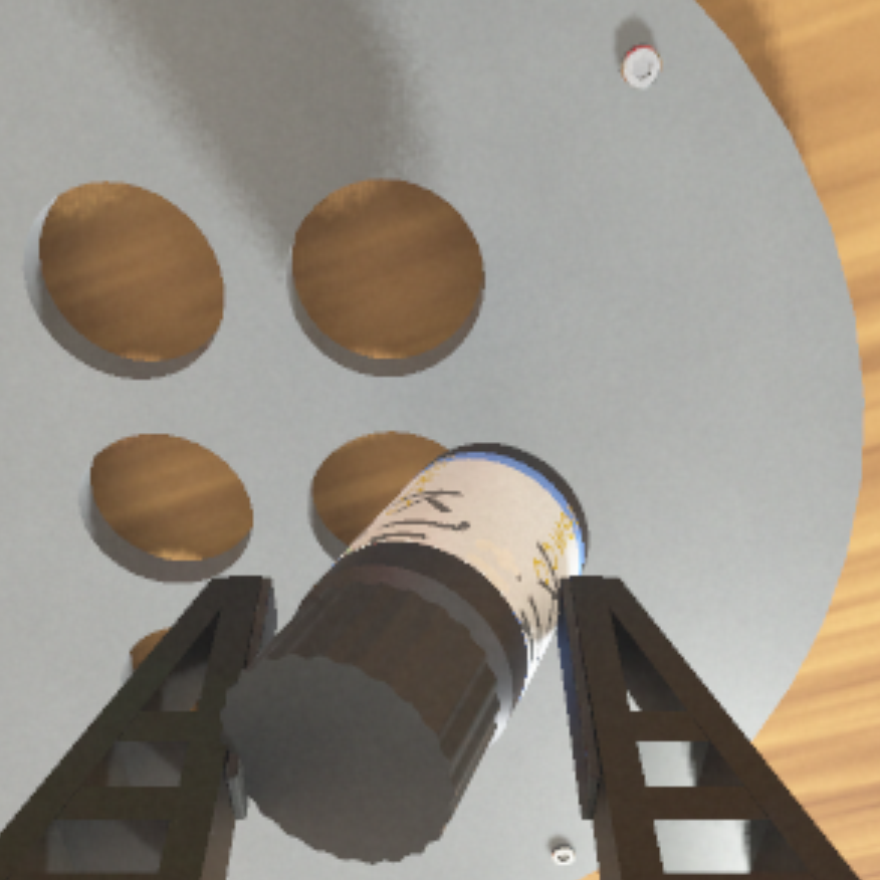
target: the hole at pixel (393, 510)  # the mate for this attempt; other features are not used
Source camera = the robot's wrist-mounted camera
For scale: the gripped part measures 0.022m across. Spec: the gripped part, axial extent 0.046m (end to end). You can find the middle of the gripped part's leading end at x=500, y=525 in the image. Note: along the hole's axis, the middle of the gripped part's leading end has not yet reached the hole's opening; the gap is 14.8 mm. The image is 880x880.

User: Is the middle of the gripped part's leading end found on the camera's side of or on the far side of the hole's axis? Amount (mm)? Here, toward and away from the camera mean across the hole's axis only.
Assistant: Camera's side, 6.2 mm
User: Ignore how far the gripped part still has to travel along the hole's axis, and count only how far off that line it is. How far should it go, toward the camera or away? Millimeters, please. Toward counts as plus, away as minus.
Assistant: -6.2 mm
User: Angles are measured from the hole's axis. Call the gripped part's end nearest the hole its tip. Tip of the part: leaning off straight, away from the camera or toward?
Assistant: Away
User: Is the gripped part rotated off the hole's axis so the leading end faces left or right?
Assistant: Right
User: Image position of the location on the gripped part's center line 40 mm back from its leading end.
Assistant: x=363, y=721
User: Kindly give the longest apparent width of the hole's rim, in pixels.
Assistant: 173 px
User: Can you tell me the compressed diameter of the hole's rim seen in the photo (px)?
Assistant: 149 px
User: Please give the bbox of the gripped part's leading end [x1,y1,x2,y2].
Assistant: [429, 453, 575, 592]
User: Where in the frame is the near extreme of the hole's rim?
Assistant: x=389, y=431
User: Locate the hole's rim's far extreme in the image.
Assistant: x=397, y=581
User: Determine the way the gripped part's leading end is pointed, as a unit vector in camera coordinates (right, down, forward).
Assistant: [0.35, -0.48, 0.81]
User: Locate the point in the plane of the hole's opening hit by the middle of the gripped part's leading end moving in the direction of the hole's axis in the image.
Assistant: x=493, y=466
